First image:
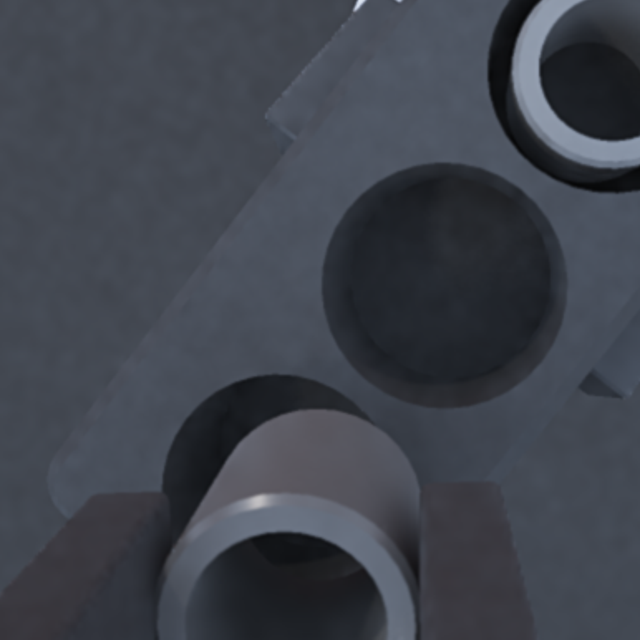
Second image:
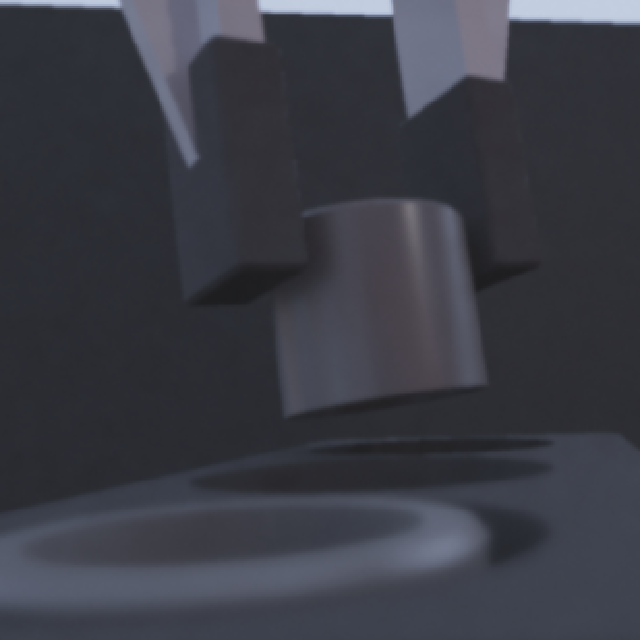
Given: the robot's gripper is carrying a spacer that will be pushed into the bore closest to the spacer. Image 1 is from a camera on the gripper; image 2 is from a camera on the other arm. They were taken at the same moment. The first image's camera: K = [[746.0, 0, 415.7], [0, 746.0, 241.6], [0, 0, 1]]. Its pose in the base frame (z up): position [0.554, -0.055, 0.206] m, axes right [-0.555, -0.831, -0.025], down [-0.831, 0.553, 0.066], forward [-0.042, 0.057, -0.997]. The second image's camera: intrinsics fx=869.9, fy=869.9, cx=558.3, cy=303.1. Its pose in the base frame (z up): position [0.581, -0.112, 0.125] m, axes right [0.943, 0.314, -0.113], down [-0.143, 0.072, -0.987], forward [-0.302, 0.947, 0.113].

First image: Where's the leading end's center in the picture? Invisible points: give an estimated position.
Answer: (318, 508)
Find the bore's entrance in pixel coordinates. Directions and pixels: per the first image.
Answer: (278, 495)
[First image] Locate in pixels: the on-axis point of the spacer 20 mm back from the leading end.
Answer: (287, 625)
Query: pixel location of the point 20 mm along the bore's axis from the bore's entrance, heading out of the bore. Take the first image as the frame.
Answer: (218, 570)
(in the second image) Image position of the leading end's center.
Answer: (389, 402)
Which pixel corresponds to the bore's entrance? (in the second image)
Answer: (433, 445)
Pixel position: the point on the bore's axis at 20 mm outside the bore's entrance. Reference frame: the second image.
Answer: (431, 273)
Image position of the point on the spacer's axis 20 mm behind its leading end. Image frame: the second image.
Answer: (364, 229)
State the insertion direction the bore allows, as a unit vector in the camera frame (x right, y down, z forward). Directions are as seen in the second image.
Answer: [0.02, 1.00, -0.09]
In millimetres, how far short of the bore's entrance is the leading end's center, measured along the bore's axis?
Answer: 5.1 mm
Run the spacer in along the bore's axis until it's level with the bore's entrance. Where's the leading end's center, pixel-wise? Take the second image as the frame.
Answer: (389, 449)
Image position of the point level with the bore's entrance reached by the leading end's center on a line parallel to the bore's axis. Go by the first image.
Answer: (328, 492)
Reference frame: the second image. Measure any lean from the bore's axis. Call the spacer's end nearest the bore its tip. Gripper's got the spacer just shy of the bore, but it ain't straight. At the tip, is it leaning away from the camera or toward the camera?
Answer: Toward
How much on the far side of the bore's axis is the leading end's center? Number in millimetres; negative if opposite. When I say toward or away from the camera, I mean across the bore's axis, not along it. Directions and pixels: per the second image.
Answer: -3.2
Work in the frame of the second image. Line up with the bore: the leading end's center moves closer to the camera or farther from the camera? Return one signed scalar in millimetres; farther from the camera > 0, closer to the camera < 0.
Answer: 3.2
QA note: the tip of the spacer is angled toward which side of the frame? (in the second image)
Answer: Right
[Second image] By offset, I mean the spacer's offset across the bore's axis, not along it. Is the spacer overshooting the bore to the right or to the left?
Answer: left
